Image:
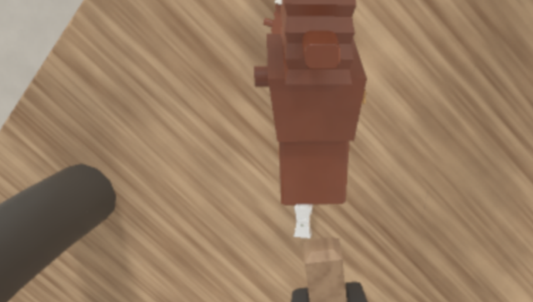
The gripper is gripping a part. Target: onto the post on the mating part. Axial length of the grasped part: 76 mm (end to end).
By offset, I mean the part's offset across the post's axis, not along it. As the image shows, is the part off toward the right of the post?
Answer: No
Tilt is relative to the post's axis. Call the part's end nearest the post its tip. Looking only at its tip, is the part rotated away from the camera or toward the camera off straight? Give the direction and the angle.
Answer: Away from the camera, 5.6°
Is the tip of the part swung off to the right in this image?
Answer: No.
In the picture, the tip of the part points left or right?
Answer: left
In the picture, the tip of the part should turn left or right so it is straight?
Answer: right
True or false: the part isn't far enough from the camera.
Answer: True
